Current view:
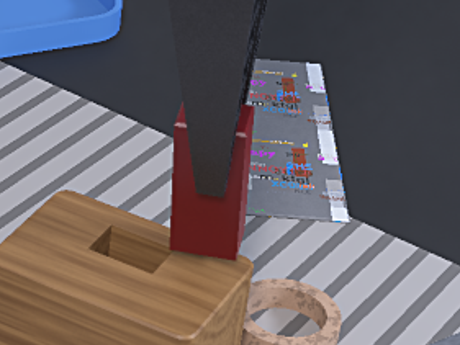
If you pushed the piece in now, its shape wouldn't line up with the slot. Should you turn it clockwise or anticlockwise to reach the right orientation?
Turn it clockwise.
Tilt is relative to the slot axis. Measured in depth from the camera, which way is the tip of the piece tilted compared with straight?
Away from the camera
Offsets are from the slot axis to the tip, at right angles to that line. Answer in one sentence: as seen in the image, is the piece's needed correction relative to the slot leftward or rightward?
Its needed correction is leftward.
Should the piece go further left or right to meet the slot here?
left
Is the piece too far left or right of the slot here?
right
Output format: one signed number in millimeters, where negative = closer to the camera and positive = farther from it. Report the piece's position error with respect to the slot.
2.9
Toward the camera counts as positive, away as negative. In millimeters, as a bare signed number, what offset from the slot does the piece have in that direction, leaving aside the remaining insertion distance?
-2.9
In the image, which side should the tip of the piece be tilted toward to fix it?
Left
